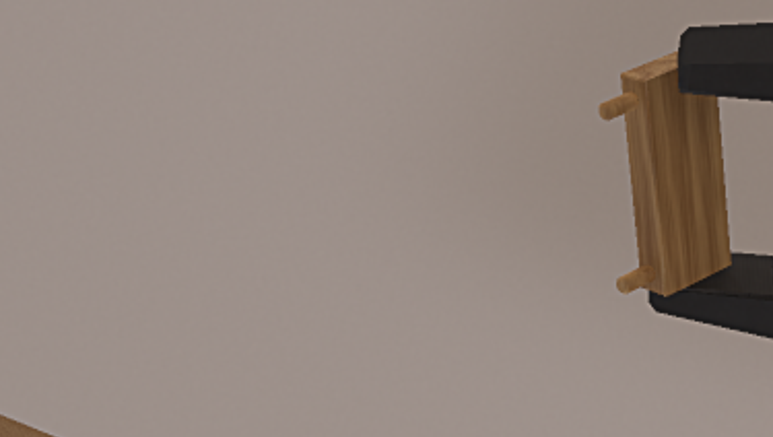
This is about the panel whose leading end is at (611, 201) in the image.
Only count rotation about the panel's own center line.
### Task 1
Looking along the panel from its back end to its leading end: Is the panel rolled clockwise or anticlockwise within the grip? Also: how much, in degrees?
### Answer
16 deg clockwise

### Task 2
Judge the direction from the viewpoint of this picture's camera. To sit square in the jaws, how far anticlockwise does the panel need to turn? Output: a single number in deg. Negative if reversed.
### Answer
-16

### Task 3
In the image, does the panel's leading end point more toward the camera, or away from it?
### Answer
Toward

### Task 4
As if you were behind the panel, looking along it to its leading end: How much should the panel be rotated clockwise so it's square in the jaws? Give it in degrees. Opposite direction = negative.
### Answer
-16

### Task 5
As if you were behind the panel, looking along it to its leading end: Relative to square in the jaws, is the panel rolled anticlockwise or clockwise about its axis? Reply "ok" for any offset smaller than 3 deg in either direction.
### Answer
Clockwise
